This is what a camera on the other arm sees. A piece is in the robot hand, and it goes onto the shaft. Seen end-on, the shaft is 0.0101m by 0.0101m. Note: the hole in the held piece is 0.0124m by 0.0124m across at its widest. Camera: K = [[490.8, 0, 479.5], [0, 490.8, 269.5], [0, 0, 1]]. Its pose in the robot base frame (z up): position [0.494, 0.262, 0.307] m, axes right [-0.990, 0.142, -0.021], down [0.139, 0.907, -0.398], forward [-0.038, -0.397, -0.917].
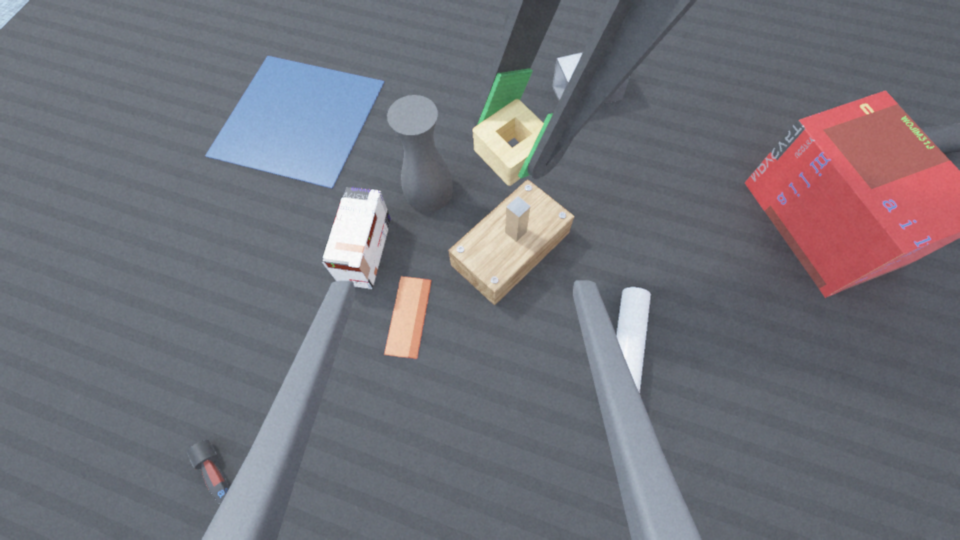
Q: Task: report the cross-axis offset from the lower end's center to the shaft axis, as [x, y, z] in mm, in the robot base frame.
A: [-5.3, 1.0, 0.0]
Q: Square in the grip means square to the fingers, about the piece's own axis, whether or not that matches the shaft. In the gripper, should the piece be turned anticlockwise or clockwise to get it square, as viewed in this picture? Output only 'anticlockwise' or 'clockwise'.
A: anticlockwise
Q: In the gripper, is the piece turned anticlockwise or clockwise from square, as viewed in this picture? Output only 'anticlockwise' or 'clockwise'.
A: clockwise
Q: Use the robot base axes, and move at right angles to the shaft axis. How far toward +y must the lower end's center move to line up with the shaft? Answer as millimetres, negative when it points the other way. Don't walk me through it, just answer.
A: 1.0
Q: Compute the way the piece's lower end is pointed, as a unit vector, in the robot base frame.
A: [-0.02, -0.05, -1.00]
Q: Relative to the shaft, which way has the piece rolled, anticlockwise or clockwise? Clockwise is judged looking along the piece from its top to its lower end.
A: Clockwise
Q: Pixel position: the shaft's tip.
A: [518, 206]
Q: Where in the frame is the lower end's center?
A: [512, 152]
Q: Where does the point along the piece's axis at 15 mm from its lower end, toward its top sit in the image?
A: [513, 133]
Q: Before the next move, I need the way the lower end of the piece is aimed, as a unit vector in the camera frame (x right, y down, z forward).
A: [0.03, 0.35, 0.94]
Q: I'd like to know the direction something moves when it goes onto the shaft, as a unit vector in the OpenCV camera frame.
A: [0.02, 0.40, 0.92]
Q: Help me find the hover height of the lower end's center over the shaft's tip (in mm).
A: 51.2 mm
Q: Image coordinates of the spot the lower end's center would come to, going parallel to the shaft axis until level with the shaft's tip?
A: [509, 206]
